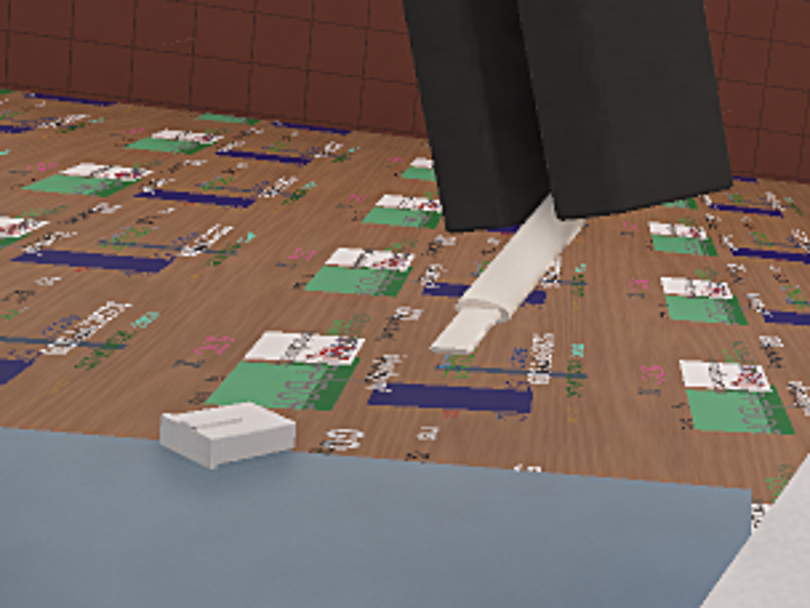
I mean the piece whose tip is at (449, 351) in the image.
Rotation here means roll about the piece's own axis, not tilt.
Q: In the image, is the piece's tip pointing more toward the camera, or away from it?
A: toward
